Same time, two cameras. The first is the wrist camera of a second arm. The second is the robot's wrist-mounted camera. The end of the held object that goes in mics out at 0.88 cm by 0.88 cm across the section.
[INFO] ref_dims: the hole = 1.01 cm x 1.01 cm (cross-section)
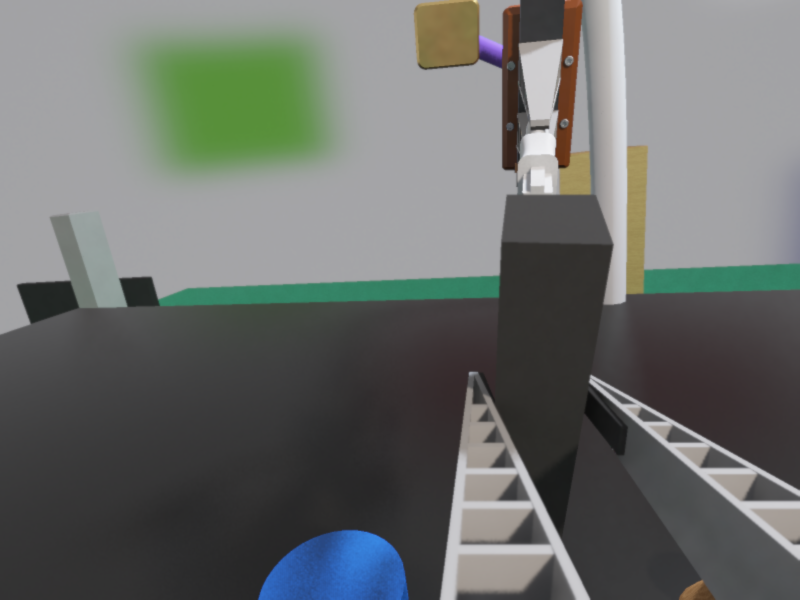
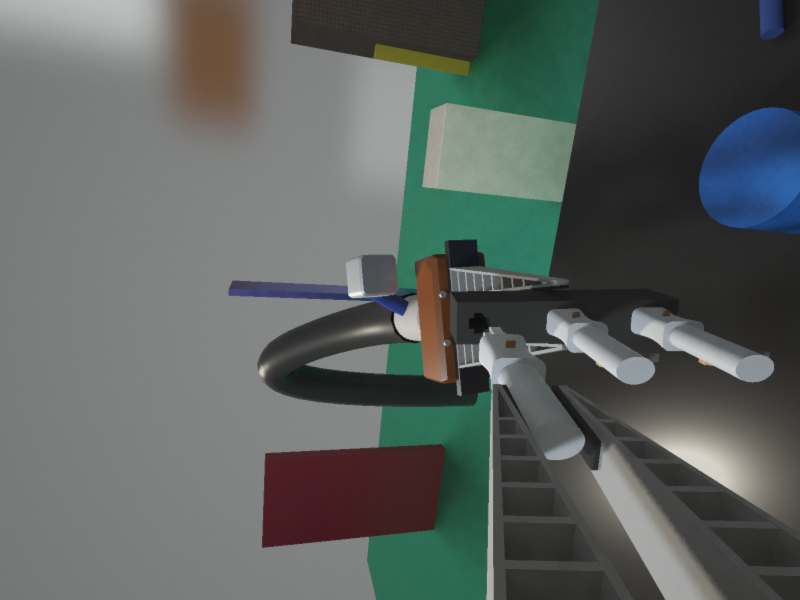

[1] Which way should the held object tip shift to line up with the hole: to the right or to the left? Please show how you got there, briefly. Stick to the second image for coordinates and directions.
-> Tip at (494, 337), hole at (479, 323)
Gap along the axis ≈ 29.6 mm
Pushed straight in, it lands at (481, 319)
Its miss has a component of 1.3 px to the right
Scale that way ≈ 2.11 px/mm
Offset = 1.3 / 2.11 = 0.6 mm
Answer: Left

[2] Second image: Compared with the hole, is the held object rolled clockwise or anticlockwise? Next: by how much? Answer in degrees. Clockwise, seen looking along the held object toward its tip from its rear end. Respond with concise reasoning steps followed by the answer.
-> Across its tip, its midline runs from (483, 336) to (504, 337)
Matched to the hole, that would run from (483, 337) to (504, 337)
So it's rolled about 2° clockwise
Answer: Clockwise, 2°

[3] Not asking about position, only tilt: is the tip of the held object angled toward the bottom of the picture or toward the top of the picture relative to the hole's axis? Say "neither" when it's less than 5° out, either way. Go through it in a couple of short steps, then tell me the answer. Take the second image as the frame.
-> Tip at (494, 337)
50 mm back along its center line: (522, 384)
If it were straight, that would be at (527, 382)
The difference has a component of 1.8 px toward the bottom of the picture
At about 3.1 px/mm, that's 1.8 / 3.1 = 0.6 mm
Its rear end leans asin(0.6 / 50) = 1° that way, so its tip points toward the top of the picture
Answer: neither

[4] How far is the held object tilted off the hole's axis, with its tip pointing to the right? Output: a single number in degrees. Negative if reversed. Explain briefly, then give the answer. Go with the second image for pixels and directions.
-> Tip at (494, 337)
50 mm back along its center line: (522, 384)
If it were straight, that would be at (527, 382)
The difference has a component of 5.4 px to the left
At about 3.26 px/mm, that's 5.4 / 3.26 = 1.7 mm
Its rear end leans asin(1.7 / 50) = 2° that way, so its tip points to the right
Answer: +2

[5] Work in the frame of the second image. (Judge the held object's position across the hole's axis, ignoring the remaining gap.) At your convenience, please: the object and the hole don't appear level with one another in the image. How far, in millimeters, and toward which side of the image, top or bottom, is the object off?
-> Toward the top, 1.8 mm

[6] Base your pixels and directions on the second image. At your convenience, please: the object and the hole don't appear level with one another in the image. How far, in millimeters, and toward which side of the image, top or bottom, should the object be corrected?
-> Toward the bottom, 1.8 mm
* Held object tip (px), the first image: (537, 199)
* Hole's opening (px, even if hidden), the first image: (546, 236)
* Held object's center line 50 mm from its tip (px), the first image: (537, 152)
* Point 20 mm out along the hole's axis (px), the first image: (544, 208)
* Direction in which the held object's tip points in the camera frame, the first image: [-0.22, 0.55, -0.80]
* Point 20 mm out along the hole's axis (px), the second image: (487, 334)
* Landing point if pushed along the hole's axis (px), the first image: (538, 238)

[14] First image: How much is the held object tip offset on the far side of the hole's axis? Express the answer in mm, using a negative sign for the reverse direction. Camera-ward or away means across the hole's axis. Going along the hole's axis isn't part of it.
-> +0.4
